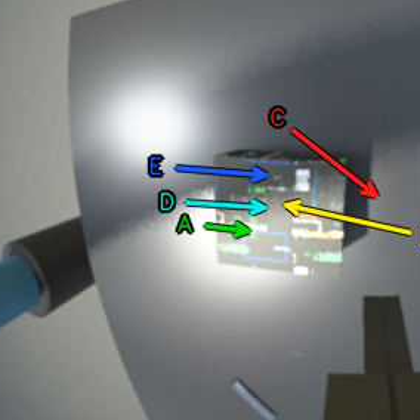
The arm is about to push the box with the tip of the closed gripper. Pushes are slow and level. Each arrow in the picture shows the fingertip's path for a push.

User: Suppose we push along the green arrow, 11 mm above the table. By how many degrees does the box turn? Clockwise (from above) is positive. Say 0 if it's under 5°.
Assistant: -14
